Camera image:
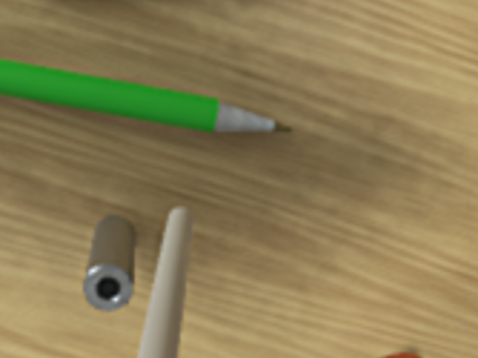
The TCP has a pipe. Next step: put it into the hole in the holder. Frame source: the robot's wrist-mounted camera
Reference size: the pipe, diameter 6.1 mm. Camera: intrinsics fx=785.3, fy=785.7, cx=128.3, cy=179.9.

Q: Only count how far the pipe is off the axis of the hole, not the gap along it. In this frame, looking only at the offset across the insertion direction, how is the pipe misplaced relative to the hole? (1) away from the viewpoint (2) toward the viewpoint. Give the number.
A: 2
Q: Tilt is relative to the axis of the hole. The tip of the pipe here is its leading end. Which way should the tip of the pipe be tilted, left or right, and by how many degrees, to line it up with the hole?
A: Left, 5 degrees
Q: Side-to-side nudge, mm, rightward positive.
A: -18 mm
